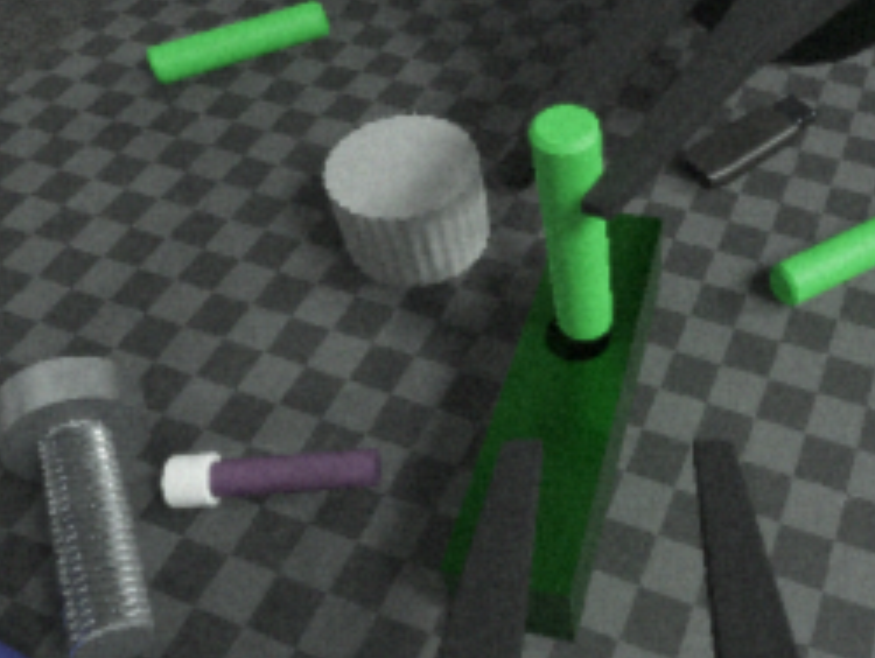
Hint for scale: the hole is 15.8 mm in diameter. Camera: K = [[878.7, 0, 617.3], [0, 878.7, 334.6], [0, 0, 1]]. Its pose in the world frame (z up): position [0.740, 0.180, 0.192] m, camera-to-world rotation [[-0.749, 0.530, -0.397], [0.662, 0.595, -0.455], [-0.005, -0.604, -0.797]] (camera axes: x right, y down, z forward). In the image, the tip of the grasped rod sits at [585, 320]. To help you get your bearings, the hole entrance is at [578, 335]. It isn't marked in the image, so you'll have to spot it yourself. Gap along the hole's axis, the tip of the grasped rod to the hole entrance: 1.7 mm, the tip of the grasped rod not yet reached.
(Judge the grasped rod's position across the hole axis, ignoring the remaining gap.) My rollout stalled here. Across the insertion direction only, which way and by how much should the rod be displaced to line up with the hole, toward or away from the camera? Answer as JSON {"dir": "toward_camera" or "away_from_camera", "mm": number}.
{"dir": "toward_camera", "mm": 3.0}

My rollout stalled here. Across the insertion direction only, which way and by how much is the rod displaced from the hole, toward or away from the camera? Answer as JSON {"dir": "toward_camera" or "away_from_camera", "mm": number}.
{"dir": "away_from_camera", "mm": 3.0}

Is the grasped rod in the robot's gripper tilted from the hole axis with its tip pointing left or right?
right

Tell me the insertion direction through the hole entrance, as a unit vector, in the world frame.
[0.00, 0.00, -1.00]

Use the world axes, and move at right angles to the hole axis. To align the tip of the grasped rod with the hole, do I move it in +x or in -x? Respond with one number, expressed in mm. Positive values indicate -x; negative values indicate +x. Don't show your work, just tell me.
-3.2

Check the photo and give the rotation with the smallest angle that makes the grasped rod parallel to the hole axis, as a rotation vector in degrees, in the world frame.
[1, -3, 0]

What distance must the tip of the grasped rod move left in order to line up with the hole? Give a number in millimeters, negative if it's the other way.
1.8

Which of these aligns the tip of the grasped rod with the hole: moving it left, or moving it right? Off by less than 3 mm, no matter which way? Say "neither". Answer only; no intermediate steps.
neither
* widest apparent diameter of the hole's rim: 67 px
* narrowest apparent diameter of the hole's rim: 53 px
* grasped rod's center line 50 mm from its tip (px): [568, 167]
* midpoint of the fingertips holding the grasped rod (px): [551, 195]
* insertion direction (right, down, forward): [0.00, 0.60, 0.80]
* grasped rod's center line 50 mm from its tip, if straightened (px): [575, 157]
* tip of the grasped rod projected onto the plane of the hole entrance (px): [585, 325]
